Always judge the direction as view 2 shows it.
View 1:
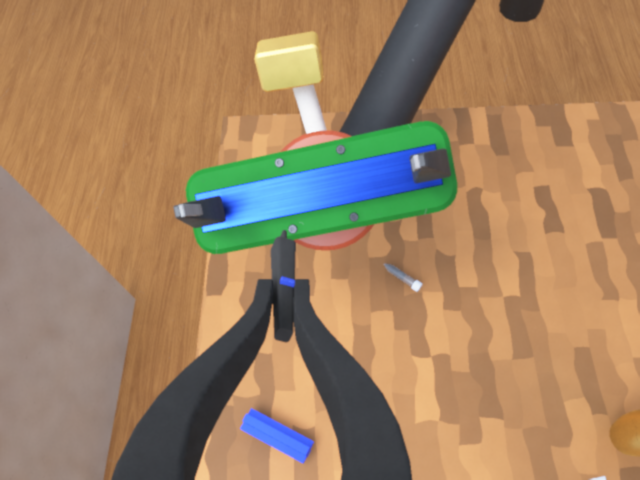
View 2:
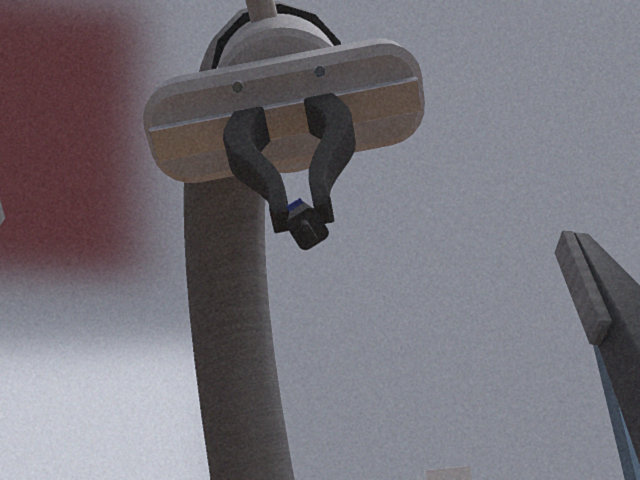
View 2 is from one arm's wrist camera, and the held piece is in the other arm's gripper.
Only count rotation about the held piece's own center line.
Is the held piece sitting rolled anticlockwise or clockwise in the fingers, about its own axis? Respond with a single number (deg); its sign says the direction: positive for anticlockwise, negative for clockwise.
21

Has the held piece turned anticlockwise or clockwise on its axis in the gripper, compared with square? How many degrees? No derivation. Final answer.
anticlockwise, 21°
